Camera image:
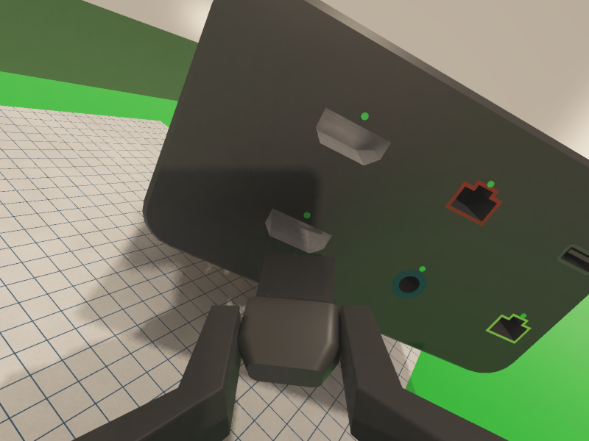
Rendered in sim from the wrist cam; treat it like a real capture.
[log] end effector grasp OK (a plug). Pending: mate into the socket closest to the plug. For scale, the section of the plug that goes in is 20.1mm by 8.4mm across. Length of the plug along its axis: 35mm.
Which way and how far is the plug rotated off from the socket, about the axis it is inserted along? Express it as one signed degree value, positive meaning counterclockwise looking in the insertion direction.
+26°
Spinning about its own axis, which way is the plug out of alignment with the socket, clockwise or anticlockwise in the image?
It's out anticlockwise.
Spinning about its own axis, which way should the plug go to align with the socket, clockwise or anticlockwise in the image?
It should go clockwise.
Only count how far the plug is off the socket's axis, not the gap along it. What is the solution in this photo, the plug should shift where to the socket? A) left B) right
A
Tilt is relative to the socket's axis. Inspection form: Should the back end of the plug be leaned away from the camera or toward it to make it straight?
The back end should be leaned 14° toward the camera.
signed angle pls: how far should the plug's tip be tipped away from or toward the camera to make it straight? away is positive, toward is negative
+14°
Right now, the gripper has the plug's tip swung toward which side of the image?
Right
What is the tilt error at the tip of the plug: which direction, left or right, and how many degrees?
Right, 6°
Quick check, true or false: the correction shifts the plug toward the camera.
True
